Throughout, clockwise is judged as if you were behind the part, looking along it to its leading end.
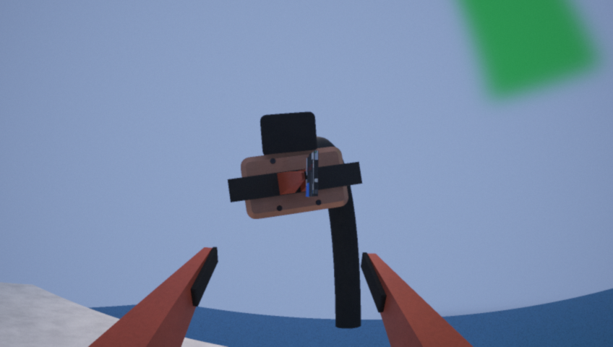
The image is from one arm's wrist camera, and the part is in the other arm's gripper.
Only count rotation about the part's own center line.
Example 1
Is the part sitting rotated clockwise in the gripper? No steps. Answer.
No
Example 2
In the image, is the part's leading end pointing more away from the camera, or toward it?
Toward
